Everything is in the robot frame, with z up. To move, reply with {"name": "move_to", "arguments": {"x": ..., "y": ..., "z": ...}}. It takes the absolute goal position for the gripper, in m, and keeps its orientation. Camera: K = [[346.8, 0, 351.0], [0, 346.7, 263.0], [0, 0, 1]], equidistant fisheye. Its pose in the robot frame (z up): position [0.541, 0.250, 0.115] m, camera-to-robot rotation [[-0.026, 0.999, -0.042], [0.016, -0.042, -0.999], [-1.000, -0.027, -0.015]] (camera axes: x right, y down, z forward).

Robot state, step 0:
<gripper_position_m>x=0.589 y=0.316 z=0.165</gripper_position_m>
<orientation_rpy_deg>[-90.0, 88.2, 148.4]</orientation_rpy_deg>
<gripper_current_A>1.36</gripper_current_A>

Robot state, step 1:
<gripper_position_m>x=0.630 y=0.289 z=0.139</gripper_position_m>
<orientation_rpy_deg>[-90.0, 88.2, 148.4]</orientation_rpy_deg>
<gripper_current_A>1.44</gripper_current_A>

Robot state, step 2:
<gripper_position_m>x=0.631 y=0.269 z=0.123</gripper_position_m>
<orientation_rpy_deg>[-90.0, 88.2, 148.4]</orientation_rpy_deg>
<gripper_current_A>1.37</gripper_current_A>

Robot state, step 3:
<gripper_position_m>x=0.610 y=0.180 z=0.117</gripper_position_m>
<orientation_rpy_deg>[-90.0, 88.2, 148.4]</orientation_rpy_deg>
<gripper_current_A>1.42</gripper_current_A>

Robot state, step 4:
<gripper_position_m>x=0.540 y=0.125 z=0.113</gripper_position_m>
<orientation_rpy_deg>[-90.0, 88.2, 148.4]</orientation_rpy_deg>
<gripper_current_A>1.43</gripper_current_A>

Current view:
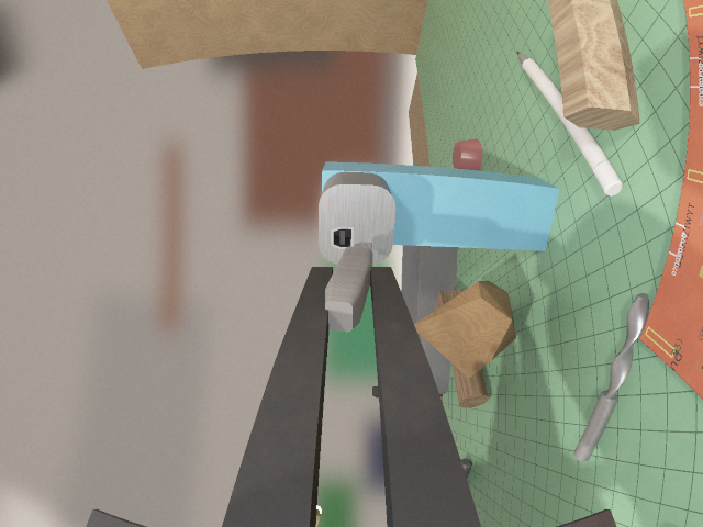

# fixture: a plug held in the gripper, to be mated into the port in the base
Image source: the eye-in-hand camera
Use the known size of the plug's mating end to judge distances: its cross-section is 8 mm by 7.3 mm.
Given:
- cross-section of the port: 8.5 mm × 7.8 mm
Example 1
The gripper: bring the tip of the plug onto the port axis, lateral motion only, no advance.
{"name": "move_to", "arguments": {"x": 0.539, "y": 0.126, "z": 0.122}}
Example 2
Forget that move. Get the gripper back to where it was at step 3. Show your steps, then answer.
Now at x=0.540 y=0.125 z=0.113
Move by x=0.070 y=0.055 z=0.004
x: 0.540 + 0.070 = 0.610
y: 0.125 + 0.055 = 0.180
z: 0.113 + 0.004 = 0.117
Answer: {"name": "move_to", "arguments": {"x": 0.610, "y": 0.180, "z": 0.117}}
